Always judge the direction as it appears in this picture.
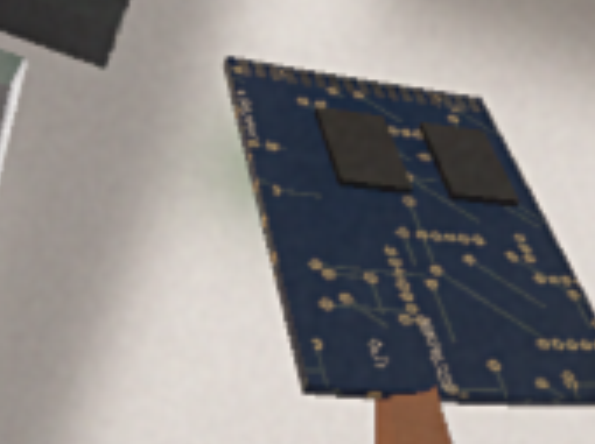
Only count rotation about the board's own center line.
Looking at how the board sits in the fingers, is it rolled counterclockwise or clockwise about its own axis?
Clockwise
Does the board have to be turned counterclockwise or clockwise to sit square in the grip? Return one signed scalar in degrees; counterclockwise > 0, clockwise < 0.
12
